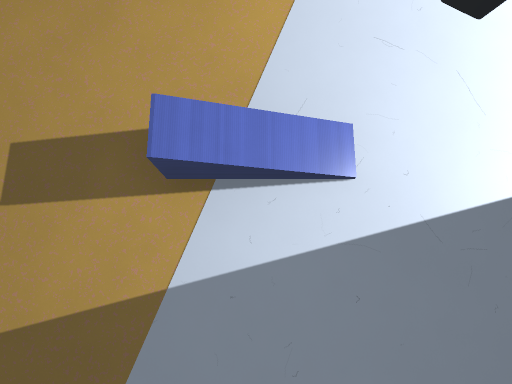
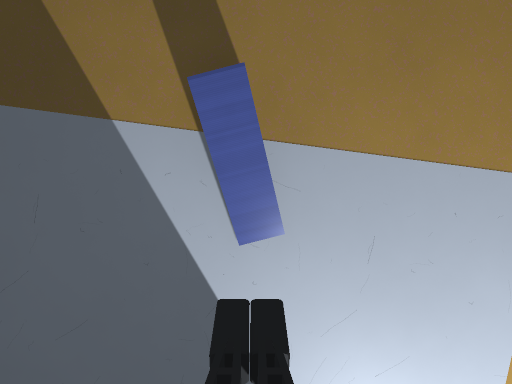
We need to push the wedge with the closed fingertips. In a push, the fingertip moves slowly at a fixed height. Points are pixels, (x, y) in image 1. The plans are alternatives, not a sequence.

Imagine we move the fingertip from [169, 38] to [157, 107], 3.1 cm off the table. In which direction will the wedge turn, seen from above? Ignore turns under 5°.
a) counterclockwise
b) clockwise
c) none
a

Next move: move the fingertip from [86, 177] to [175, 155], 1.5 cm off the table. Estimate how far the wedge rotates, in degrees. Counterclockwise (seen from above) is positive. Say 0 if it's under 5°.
0

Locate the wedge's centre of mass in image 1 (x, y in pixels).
[233, 143]
